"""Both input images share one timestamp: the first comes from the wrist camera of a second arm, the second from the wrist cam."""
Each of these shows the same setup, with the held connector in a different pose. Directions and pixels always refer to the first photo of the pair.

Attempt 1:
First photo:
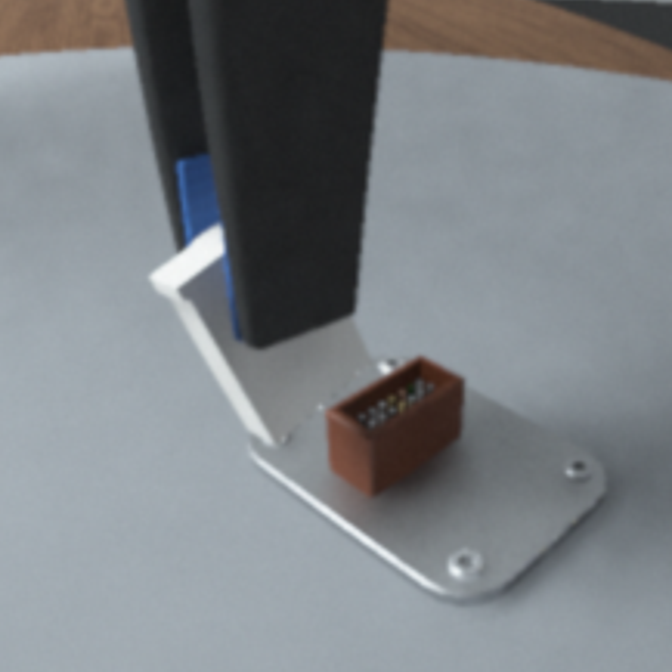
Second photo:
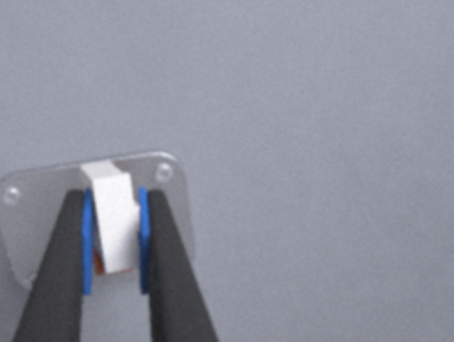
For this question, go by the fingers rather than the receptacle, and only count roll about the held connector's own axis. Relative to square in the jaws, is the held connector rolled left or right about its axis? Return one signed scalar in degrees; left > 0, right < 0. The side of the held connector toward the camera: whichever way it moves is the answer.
-8.1
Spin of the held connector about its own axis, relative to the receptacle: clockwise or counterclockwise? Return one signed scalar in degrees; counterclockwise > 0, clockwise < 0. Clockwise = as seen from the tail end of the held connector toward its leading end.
-3.1
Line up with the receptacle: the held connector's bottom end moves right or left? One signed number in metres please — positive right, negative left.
0.0117
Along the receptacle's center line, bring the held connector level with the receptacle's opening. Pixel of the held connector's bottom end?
x=314, y=438

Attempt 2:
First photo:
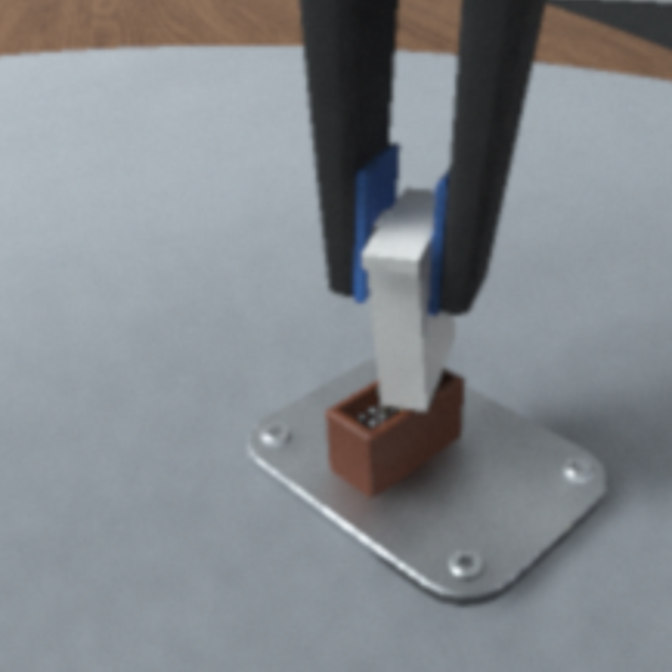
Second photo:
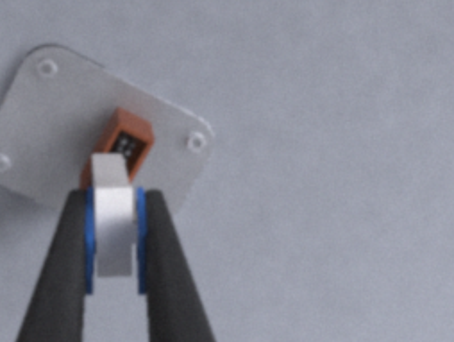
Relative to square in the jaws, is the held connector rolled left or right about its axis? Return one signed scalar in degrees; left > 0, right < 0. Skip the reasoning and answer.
-0.3
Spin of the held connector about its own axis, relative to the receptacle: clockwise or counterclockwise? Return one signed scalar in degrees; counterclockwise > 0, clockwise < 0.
27.5
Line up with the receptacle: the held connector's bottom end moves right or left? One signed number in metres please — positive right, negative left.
-0.0032
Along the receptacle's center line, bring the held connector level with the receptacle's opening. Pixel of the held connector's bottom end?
x=419, y=377

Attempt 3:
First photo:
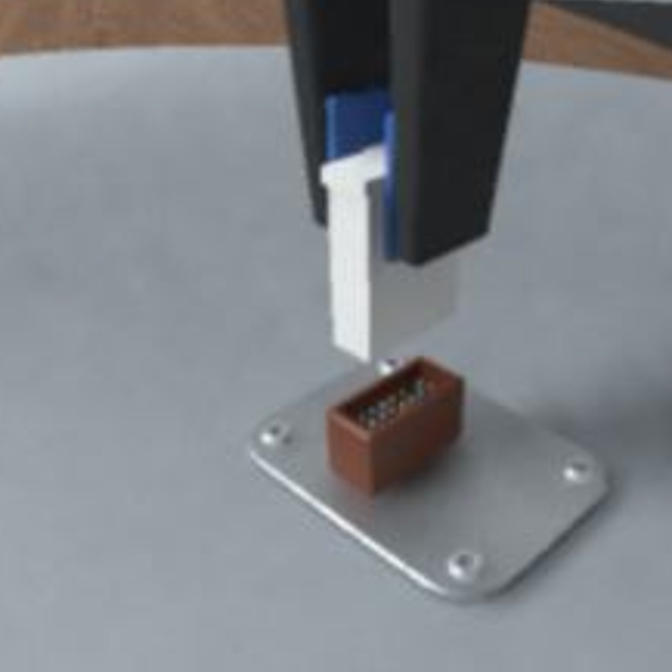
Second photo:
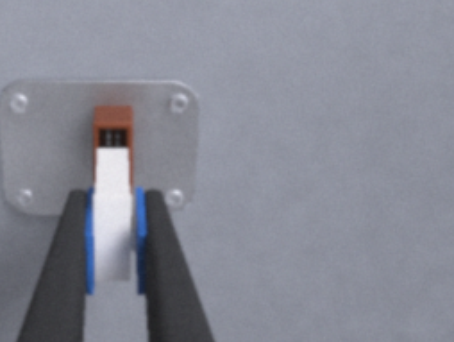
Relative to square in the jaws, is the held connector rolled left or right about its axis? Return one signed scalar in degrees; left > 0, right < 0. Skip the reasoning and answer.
0.0
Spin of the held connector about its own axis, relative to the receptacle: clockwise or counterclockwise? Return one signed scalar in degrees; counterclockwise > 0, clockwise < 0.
0.0
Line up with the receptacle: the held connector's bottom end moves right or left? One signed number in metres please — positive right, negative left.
0.0000
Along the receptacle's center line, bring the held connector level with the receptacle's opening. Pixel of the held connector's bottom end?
x=397, y=393

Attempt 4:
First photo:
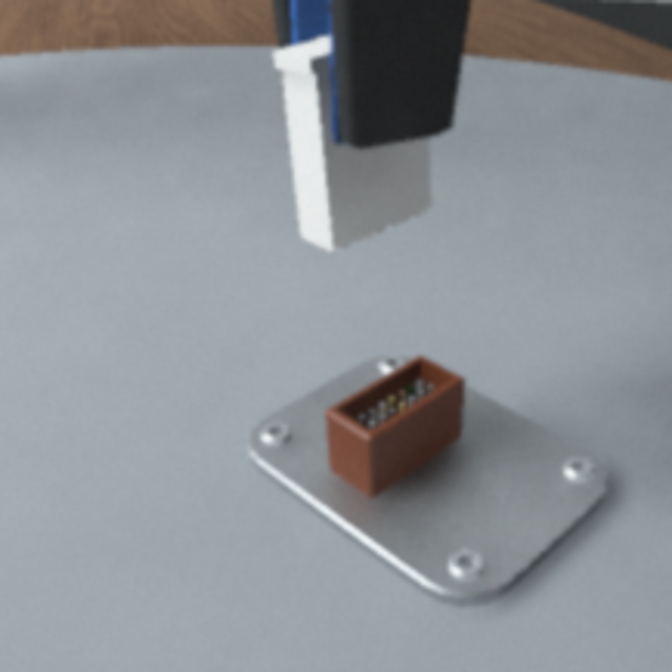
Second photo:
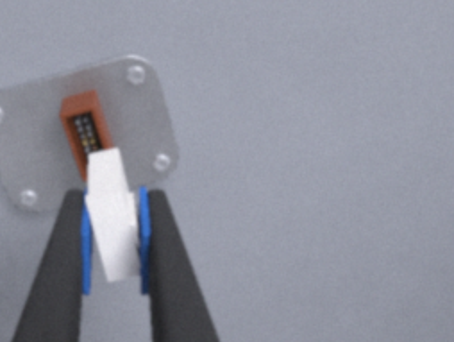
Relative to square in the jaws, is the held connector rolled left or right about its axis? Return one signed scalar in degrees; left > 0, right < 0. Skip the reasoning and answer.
-12.8
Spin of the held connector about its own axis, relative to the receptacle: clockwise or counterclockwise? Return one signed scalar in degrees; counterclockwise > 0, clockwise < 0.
-3.6
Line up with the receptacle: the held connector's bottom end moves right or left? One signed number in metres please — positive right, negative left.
0.0039
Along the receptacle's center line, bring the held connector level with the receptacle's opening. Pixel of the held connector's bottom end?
x=370, y=374

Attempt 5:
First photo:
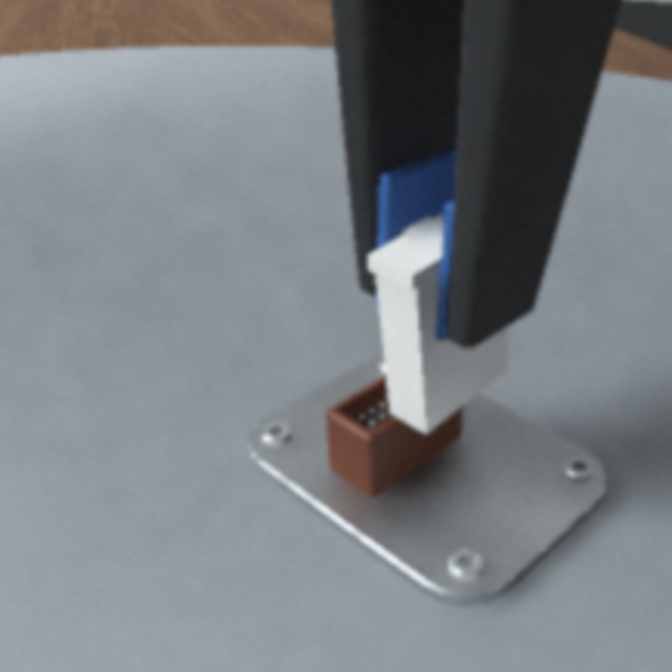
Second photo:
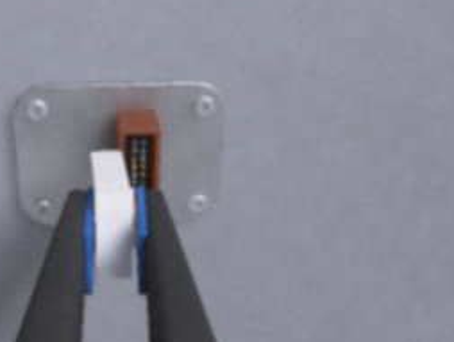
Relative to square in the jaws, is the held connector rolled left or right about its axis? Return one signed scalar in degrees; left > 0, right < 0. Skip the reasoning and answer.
-0.4
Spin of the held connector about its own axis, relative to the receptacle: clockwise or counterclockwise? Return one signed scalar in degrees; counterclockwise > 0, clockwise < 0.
0.0
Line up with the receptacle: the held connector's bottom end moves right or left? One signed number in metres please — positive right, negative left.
-0.0075
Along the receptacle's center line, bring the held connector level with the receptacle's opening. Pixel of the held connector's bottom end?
x=449, y=407

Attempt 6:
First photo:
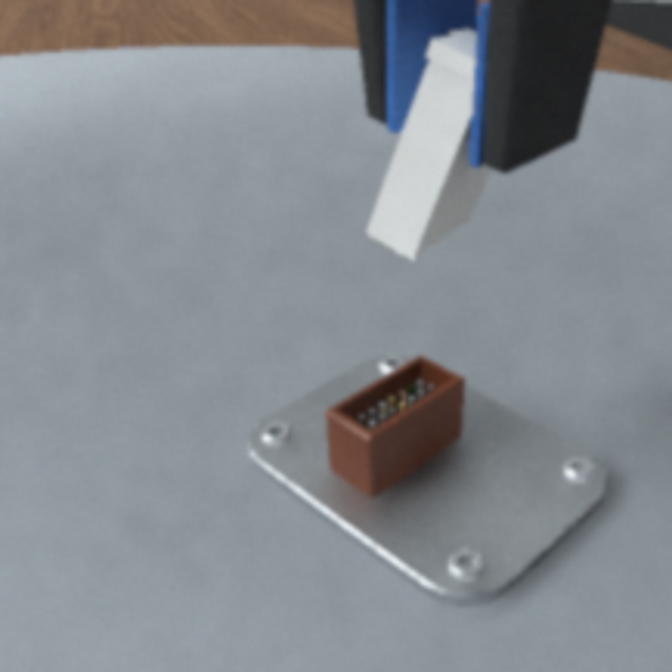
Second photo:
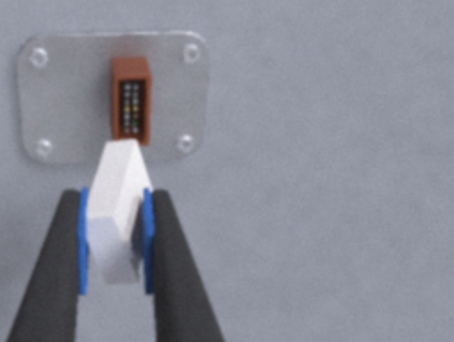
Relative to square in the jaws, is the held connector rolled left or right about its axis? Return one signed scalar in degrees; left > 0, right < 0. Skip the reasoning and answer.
-16.3
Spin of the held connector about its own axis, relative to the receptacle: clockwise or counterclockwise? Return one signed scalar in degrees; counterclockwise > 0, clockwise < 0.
15.9
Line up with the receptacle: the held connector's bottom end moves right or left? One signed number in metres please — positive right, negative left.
-0.0028
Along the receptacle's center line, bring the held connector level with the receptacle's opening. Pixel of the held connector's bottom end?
x=416, y=396
